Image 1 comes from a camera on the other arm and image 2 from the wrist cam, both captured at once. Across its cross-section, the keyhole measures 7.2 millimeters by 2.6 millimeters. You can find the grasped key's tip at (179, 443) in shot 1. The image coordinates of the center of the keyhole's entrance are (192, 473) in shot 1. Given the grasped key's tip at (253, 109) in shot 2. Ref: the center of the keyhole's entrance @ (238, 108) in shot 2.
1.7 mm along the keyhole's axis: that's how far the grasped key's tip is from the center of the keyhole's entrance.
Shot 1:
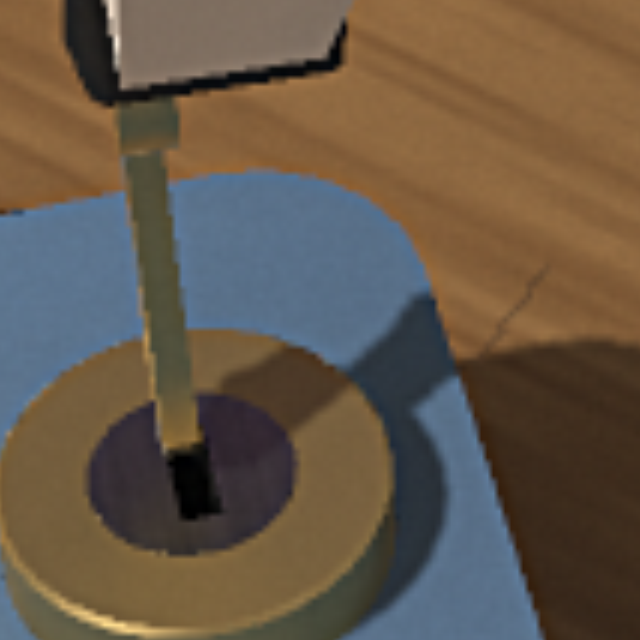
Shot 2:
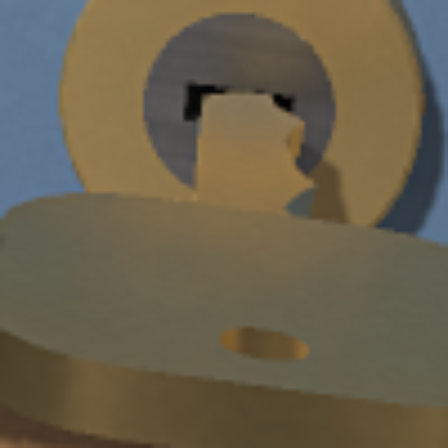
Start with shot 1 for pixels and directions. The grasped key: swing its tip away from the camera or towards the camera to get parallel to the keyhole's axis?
away
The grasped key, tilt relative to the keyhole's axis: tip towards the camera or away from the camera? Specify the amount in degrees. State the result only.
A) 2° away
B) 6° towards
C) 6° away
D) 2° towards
B
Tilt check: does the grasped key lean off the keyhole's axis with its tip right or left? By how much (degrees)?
0°
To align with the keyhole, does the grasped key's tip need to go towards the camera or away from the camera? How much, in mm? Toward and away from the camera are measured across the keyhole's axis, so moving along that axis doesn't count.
towards, 1.1 mm
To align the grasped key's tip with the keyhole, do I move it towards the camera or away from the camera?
towards
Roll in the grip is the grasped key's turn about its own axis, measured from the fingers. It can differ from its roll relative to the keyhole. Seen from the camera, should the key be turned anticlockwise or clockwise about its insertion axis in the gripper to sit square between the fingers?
Anticlockwise
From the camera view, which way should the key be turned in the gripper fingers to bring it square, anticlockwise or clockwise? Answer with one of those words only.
anticlockwise
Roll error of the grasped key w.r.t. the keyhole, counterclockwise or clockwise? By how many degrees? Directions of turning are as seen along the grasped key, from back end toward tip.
clockwise, 2°
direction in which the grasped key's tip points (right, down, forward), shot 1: [0.03, 0.79, 0.61]
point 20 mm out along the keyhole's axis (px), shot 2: (201, 184)
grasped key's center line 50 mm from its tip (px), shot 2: (258, 378)
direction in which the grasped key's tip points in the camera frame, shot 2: [-0.03, -0.30, 0.95]
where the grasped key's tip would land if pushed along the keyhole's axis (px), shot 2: (256, 104)
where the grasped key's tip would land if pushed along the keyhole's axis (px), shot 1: (181, 460)
